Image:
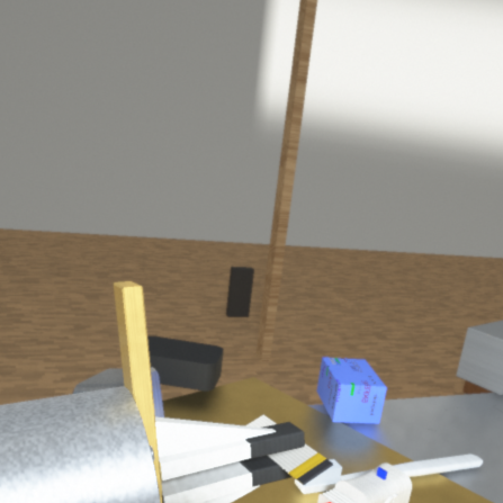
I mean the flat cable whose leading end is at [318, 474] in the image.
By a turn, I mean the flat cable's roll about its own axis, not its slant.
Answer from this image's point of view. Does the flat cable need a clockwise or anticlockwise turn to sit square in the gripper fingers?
Clockwise
